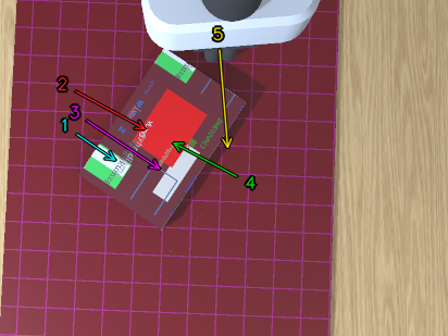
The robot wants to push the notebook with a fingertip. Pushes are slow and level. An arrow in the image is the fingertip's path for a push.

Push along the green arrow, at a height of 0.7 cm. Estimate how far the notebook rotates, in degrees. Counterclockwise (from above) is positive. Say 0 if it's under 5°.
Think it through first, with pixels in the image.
The push goes from (236, 176) to (174, 143).
In the image, it goes mostly left.
The center of mass is at (162, 138).
The push's line passes through the center of mass.
Pushing left, through the center of mass, slides it with almost no turn.
Answer: 0
